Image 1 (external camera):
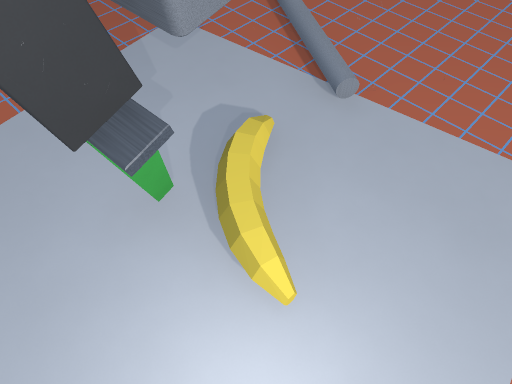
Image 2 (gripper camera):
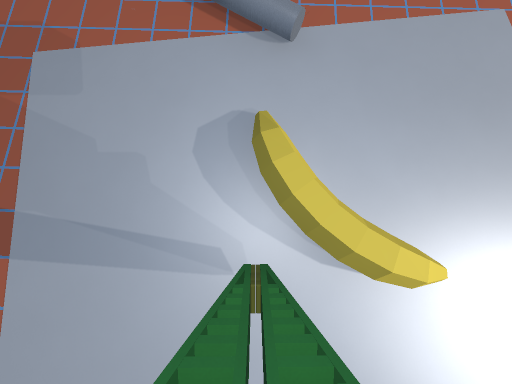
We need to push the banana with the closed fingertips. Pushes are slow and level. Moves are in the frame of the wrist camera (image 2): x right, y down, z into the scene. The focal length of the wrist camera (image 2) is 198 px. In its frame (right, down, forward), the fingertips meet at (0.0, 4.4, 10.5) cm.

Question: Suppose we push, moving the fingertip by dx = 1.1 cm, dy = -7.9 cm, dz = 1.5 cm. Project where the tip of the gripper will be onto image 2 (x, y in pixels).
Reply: (273, 134)

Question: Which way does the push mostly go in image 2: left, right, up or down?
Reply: up

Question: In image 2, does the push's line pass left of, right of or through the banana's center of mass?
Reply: Left of it

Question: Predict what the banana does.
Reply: It slides, and turns clockwise by about 15° (seen from above).
